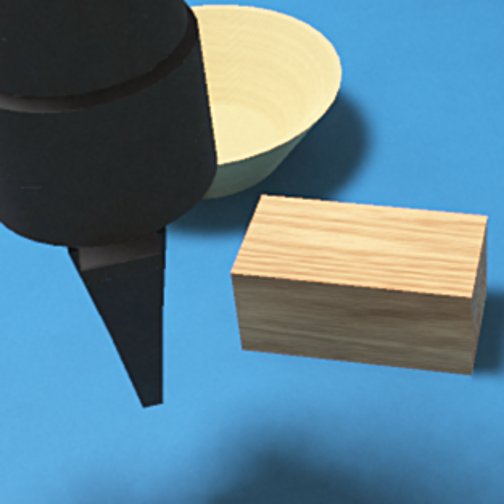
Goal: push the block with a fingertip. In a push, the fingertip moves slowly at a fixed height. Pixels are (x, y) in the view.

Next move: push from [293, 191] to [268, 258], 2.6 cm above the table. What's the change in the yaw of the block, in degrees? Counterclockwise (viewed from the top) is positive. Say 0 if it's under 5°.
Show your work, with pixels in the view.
In the view, it goes mostly down.
The center of mass is at [364, 283]. Projected to the push's height, it's at [363, 276].
The push's line passes left of the center of mass.
Pushing down, left of the center of mass, turns it counterclockwise.
Answer: 24
